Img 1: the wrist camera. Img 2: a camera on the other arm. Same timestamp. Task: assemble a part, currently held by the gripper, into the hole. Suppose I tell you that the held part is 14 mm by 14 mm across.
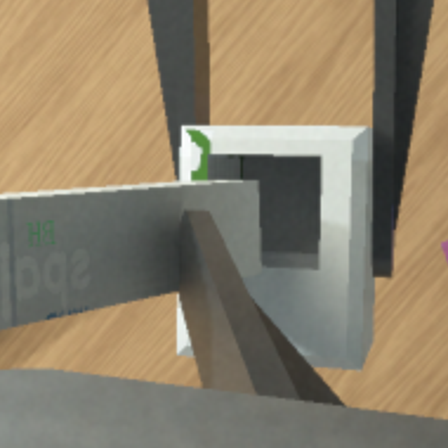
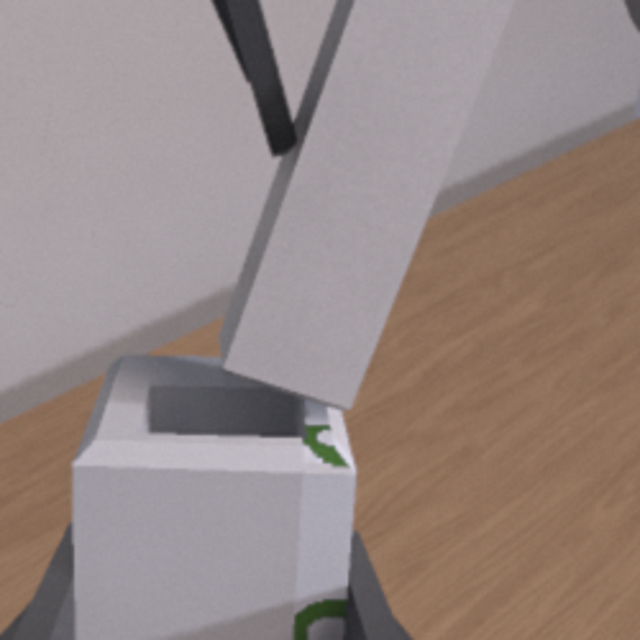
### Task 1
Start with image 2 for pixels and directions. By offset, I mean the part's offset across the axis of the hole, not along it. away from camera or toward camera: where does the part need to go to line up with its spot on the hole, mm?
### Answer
toward camera, 3 mm
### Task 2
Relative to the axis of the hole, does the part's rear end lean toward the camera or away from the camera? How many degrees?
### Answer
away, 2 deg
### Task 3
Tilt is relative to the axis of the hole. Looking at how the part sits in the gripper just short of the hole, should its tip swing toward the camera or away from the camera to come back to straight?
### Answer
Its tip should swing 2° away from the camera.
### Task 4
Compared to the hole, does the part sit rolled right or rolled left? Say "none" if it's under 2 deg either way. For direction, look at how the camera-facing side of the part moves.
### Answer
right
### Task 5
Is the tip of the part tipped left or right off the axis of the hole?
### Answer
left
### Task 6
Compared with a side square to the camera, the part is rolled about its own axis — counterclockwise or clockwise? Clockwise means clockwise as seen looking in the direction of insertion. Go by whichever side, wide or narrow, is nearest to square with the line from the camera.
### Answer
counterclockwise
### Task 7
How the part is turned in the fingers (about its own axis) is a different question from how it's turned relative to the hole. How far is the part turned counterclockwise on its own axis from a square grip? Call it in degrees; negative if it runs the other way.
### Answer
5
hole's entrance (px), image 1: [262, 210]
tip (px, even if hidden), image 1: [219, 226]
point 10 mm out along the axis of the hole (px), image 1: [252, 213]
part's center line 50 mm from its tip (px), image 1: [20, 253]
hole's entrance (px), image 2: [223, 410]
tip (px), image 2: [279, 376]
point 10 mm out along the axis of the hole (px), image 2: [226, 319]
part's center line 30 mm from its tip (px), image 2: [382, 101]
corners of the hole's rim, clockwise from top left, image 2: [150, 385], [300, 389], [307, 438], [138, 433]
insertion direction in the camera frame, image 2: [0.00, 0.92, 0.38]
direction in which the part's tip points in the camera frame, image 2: [-0.30, 0.88, 0.36]
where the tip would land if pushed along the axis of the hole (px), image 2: [277, 404]
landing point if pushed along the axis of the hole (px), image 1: [223, 225]
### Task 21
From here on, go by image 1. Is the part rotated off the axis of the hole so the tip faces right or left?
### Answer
right
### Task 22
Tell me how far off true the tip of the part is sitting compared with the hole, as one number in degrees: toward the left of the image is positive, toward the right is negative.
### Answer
-17°
